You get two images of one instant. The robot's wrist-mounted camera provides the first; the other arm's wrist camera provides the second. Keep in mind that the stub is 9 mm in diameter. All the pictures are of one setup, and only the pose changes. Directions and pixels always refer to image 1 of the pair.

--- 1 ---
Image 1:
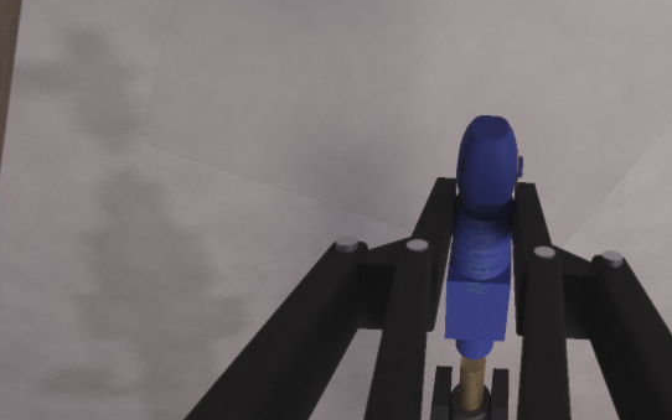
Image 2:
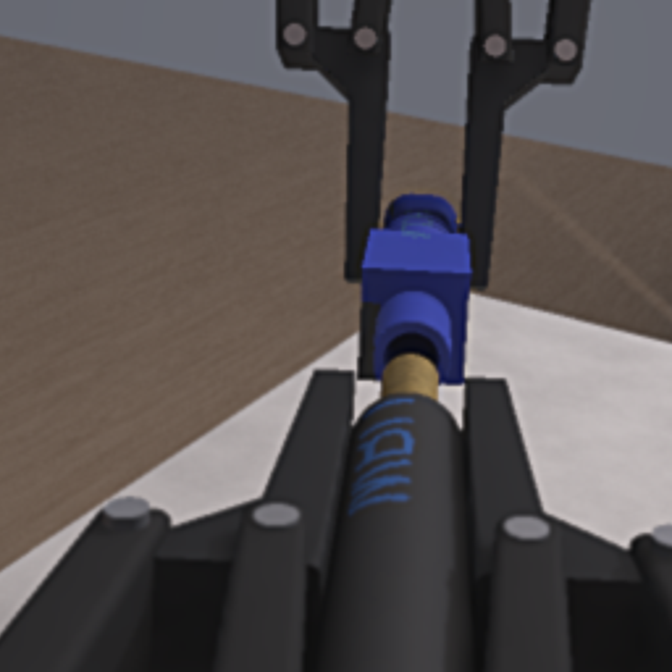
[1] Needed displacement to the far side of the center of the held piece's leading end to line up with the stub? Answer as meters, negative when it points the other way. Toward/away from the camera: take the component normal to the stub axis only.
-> 0.0000
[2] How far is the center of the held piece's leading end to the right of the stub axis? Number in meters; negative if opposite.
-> 0.0000
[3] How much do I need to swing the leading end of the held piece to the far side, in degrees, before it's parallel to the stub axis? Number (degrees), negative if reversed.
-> 0

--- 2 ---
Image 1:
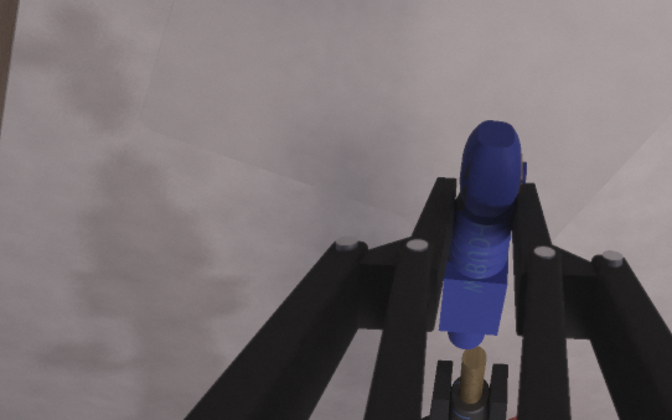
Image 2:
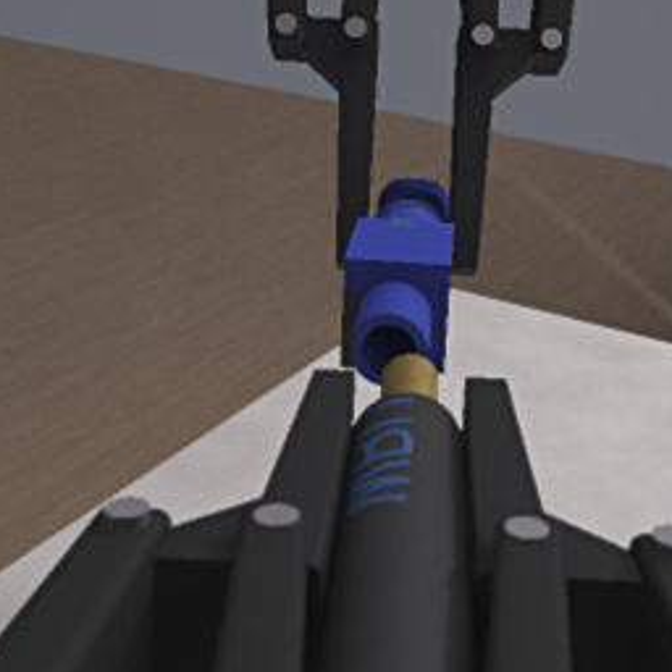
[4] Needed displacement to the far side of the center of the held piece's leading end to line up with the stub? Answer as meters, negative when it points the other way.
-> -0.0001
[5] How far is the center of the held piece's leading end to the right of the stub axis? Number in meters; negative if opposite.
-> -0.0039
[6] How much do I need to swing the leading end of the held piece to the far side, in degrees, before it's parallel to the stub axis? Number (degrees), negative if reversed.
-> -2

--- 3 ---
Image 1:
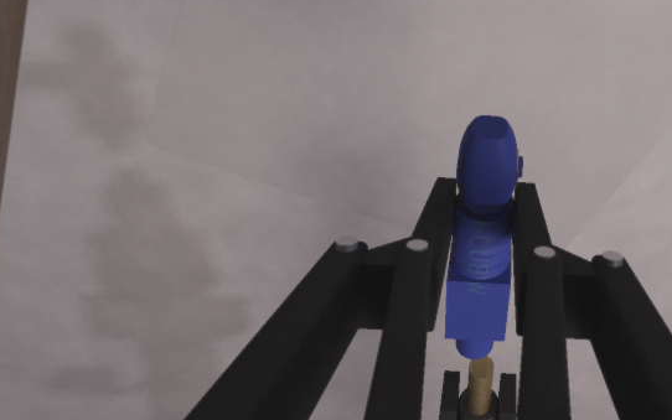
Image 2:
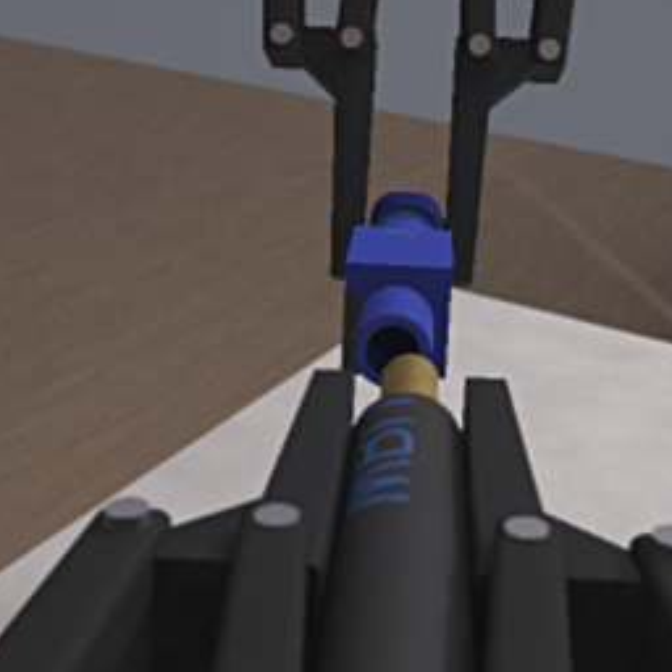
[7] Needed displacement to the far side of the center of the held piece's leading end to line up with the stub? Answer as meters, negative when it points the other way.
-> 0.0000
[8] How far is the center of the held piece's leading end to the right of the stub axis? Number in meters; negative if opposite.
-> -0.0031
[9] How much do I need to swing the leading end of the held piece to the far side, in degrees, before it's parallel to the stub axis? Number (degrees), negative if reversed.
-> 0

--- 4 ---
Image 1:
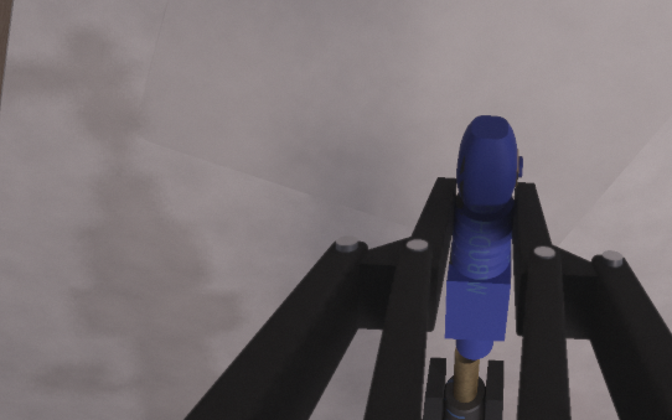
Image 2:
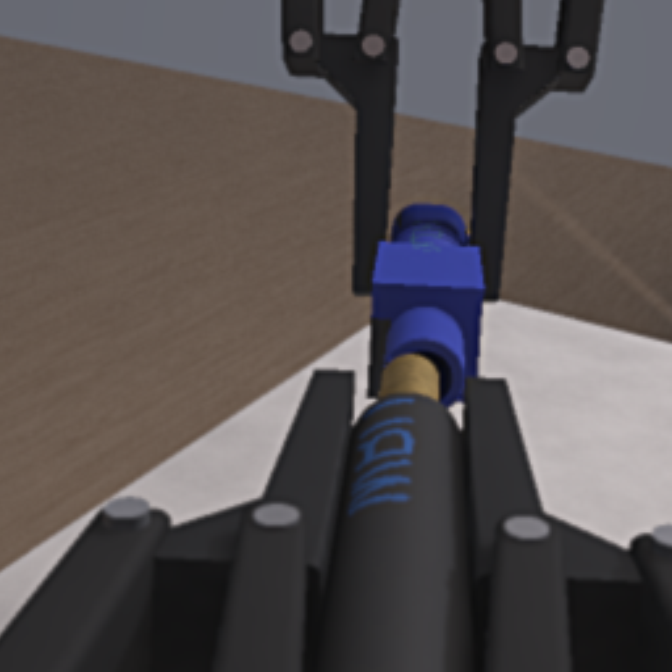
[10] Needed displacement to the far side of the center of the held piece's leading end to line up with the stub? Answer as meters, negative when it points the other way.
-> -0.0008
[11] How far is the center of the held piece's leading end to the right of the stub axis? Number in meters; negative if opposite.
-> 0.0022
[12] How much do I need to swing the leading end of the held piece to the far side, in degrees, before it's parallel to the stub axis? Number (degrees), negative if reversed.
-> 0
